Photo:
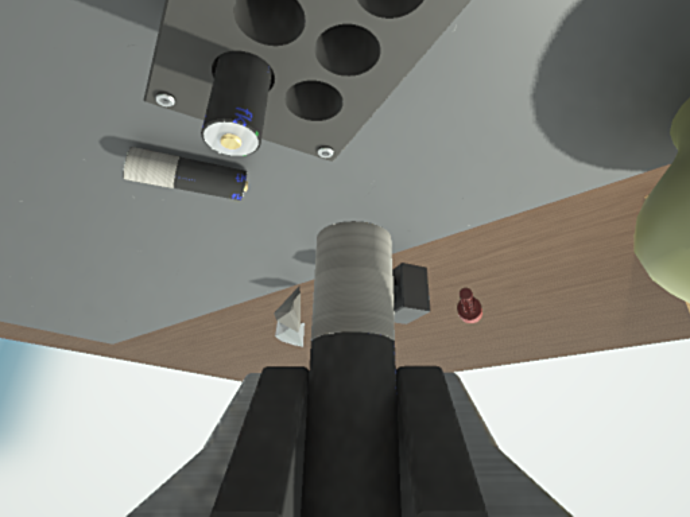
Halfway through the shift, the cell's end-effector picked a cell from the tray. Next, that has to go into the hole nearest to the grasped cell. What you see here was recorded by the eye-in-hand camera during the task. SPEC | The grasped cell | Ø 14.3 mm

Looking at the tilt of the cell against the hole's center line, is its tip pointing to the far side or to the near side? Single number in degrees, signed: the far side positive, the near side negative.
0

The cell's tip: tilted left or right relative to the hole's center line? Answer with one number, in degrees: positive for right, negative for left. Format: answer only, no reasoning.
0

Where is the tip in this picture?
(354, 237)

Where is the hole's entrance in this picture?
(347, 51)

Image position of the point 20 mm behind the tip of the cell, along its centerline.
(352, 342)

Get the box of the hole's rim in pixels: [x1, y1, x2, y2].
[314, 23, 380, 76]

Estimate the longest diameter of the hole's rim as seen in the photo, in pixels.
66

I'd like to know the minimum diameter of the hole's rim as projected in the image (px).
52

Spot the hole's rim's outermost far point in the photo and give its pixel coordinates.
(347, 76)

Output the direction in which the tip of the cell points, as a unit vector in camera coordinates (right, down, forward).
[0.00, -0.85, 0.53]

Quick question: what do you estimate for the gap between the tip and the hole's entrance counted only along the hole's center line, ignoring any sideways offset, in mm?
53

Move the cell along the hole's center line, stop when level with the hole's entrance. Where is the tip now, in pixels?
(355, 52)
